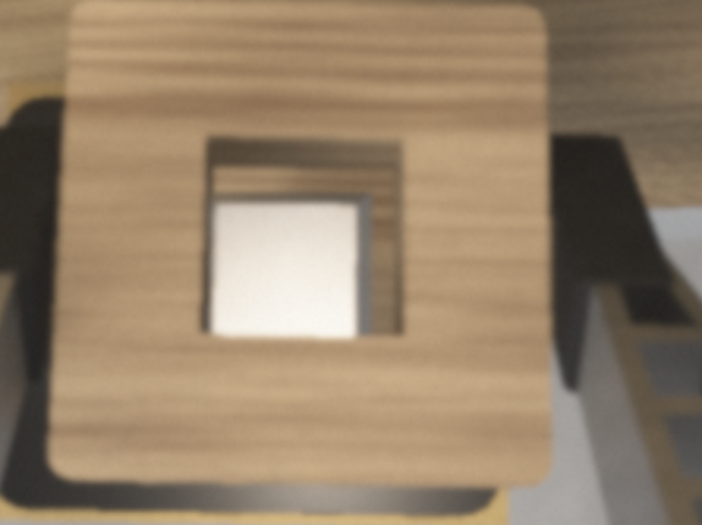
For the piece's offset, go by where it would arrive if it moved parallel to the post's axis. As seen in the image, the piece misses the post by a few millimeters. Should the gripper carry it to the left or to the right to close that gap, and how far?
To the left, 2.3 mm
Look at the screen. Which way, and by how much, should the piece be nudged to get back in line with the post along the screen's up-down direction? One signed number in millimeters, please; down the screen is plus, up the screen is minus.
+1.3 mm
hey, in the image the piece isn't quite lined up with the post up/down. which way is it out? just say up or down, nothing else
up
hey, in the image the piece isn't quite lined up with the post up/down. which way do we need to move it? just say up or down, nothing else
down
